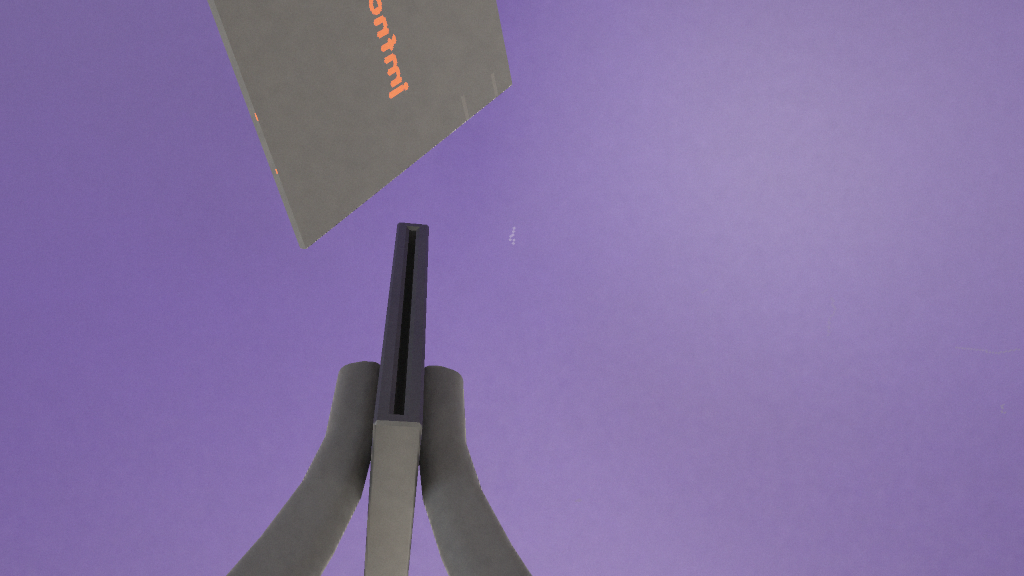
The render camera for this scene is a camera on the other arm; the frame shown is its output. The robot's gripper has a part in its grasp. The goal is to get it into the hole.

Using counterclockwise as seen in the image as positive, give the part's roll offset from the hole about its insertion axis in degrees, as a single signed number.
-32
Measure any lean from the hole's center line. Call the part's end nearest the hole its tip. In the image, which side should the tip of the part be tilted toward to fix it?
Left
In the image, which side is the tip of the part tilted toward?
Right
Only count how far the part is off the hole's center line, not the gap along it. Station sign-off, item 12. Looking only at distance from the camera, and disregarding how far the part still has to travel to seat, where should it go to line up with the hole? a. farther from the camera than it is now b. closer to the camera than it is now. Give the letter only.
b
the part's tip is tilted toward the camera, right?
no
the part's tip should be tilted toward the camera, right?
yes
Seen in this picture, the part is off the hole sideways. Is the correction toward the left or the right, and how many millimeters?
Toward the left, 0.8 mm
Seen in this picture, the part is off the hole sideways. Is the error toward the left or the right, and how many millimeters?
Toward the right, 0.8 mm
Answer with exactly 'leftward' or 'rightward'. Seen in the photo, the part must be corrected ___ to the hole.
leftward
